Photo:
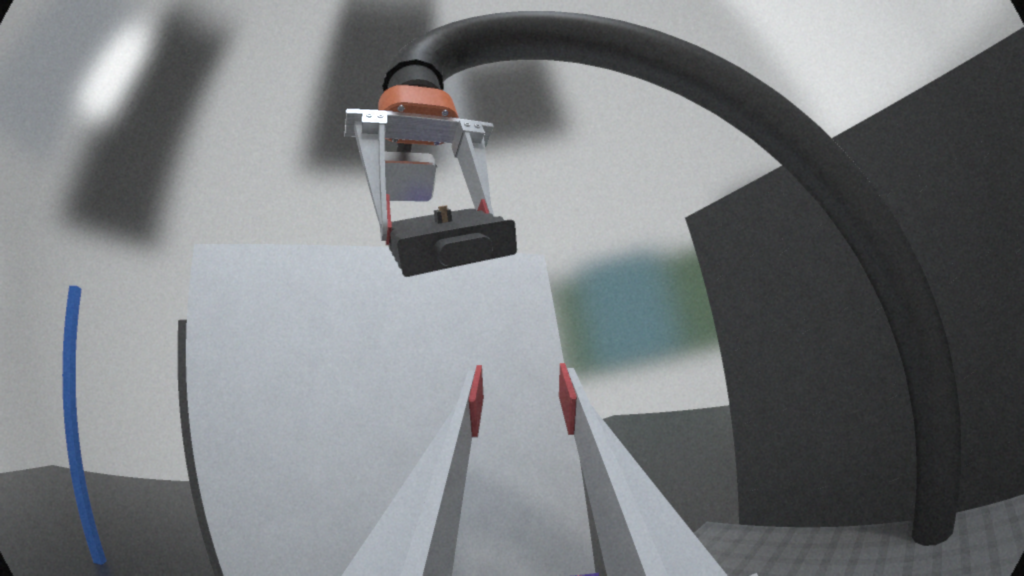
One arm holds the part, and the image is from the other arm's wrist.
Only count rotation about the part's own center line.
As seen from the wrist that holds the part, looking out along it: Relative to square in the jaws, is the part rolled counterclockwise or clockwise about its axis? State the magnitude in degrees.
11.3° clockwise
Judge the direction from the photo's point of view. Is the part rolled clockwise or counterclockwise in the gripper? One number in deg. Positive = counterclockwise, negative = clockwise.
+11.3
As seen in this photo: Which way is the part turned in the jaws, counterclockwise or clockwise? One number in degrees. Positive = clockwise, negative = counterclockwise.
-11.3
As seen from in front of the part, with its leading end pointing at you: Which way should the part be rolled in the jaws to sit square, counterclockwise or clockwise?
Clockwise
